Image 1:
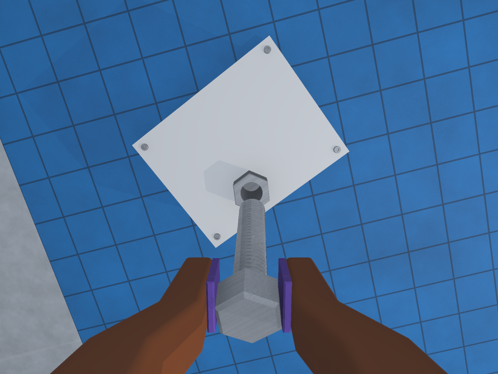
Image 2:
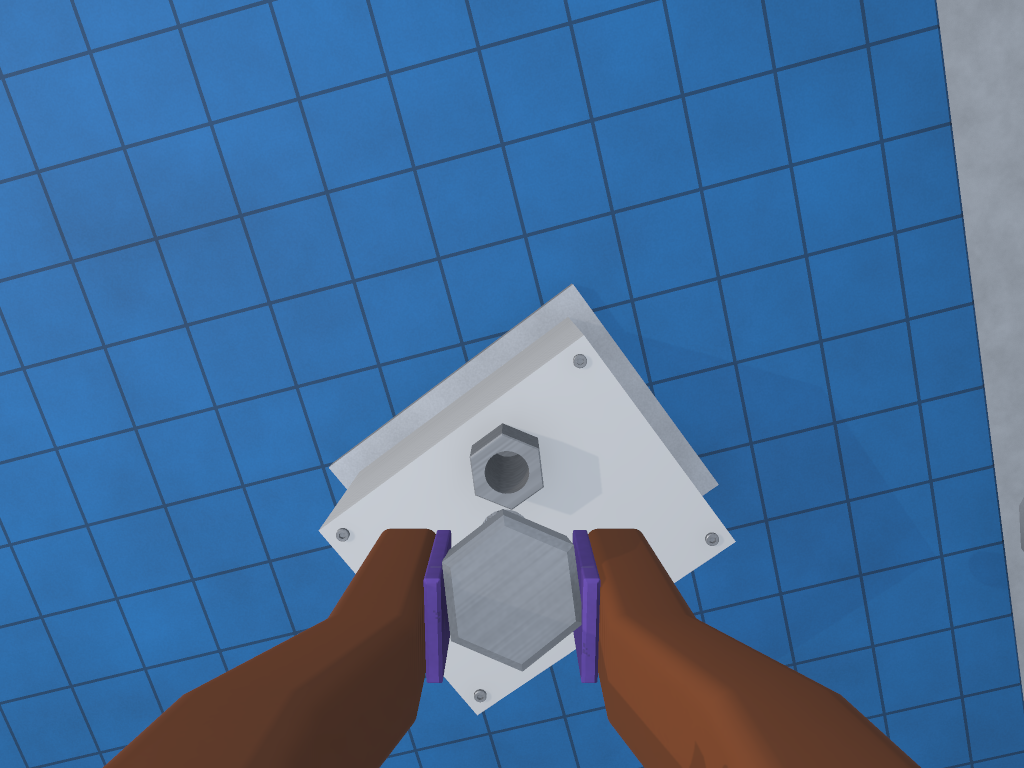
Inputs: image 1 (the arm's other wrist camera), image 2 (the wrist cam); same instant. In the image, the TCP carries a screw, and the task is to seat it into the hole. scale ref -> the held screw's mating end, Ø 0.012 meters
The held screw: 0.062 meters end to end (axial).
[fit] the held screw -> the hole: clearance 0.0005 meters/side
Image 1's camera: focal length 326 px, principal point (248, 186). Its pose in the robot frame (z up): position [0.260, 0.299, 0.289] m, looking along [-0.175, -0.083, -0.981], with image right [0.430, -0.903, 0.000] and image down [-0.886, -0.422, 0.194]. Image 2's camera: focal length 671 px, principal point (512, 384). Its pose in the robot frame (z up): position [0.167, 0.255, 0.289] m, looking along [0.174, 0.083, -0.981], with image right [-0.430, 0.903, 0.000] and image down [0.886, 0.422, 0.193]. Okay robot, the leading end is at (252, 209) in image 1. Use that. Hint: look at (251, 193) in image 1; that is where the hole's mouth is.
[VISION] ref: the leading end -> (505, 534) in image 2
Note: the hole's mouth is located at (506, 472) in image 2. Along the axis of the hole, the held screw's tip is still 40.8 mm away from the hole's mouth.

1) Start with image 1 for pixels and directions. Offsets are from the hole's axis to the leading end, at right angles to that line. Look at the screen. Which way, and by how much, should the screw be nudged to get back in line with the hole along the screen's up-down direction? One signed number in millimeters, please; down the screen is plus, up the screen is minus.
+1.2 mm
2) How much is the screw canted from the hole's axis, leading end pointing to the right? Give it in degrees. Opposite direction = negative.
2
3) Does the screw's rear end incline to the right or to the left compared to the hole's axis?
left
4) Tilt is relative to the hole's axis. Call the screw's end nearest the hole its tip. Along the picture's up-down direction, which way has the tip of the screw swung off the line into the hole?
Upward
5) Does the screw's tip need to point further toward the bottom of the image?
Yes
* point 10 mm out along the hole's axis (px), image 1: (251, 196)
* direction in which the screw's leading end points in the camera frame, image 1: [0.03, -0.46, 0.89]
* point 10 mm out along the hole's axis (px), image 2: (506, 484)
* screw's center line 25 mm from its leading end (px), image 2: (507, 551)
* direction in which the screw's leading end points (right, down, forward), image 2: [-0.03, 0.09, 1.00]
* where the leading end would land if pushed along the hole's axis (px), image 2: (506, 476)
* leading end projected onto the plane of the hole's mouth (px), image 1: (251, 190)
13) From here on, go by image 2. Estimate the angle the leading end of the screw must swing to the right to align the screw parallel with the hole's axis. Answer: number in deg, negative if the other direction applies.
1
